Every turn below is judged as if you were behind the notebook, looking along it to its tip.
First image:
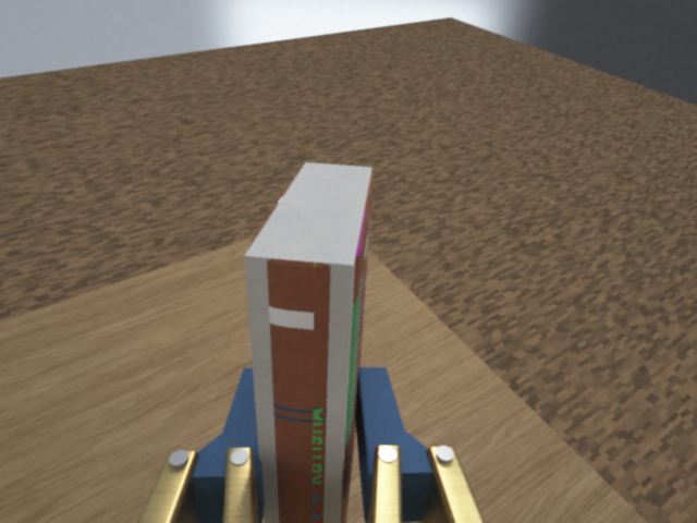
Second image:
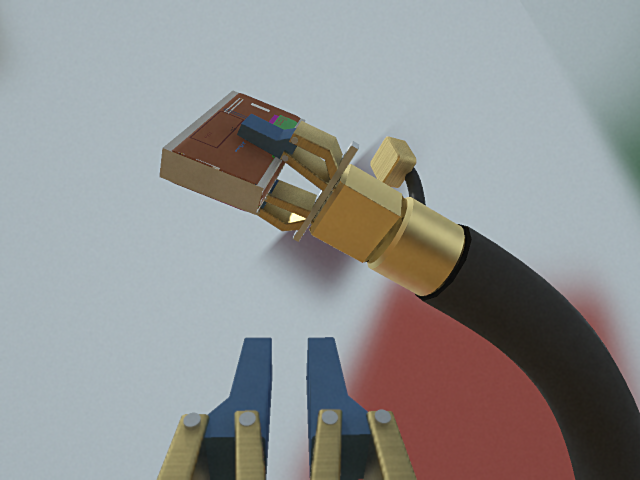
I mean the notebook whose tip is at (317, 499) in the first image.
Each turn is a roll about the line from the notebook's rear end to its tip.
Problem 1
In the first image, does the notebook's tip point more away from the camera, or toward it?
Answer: away
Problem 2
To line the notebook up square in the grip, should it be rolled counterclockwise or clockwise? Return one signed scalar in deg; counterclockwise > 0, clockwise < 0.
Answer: 9
